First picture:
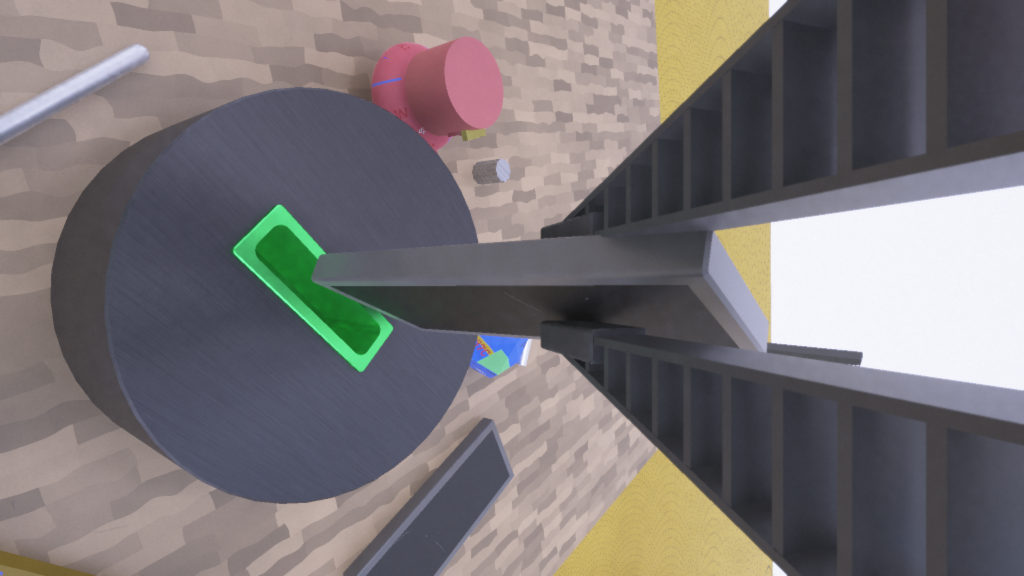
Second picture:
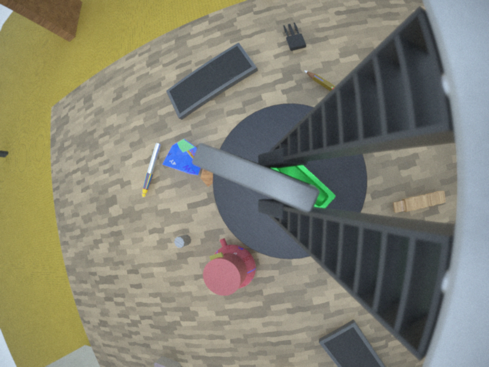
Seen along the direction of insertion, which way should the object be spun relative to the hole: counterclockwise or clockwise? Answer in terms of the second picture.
It should be spun clockwise.
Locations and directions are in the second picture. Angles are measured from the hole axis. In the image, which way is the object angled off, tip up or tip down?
Tip up
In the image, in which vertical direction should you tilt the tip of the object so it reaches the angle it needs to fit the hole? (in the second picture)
Down
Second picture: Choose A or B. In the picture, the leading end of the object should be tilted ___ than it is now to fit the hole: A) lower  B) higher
A
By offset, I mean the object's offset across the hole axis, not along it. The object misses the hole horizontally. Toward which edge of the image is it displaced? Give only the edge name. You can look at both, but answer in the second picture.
left
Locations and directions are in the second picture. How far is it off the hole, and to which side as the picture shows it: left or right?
14.5 mm to the left
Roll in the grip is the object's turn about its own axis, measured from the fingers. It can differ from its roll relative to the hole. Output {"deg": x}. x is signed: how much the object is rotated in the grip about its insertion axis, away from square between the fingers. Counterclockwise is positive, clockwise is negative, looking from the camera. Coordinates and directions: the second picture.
{"deg": -22.0}
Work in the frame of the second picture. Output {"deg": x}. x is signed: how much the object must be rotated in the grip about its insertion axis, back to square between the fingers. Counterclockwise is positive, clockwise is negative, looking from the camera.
{"deg": 22.0}
